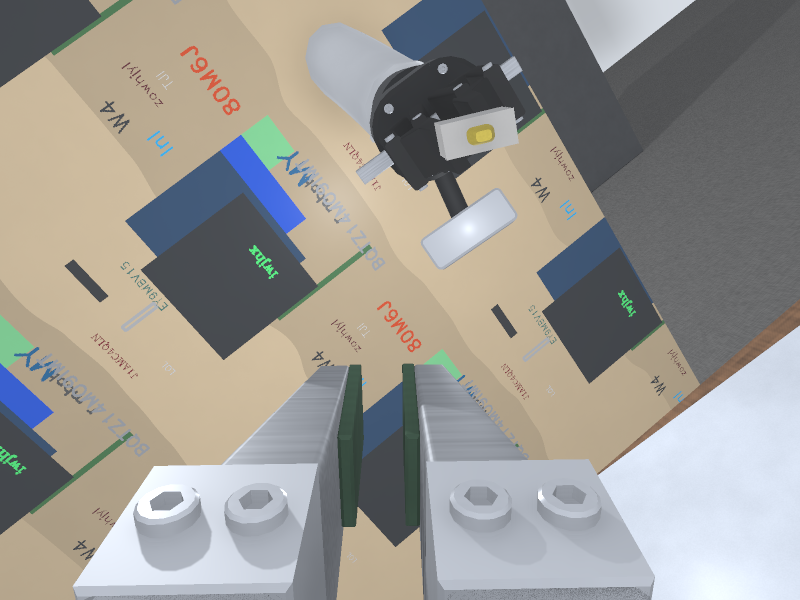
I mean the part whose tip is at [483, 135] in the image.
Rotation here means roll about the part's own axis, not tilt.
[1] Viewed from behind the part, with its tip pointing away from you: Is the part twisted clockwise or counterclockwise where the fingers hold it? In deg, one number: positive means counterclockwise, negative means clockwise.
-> +22
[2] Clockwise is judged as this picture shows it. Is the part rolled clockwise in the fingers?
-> Yes
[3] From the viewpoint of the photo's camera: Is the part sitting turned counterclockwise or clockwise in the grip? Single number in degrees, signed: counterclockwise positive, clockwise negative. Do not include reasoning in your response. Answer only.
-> -22
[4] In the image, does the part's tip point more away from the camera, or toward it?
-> Toward
